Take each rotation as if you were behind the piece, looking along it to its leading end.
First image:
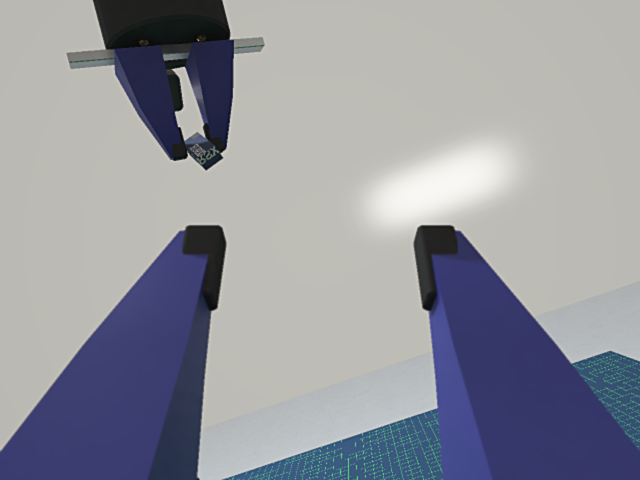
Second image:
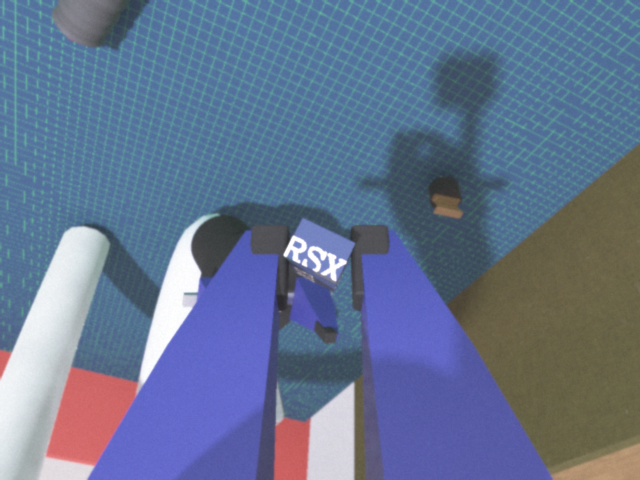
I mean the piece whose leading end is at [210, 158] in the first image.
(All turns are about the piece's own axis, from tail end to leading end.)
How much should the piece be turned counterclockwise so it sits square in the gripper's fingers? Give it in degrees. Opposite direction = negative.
26

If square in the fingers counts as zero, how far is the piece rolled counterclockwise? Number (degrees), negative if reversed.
-26
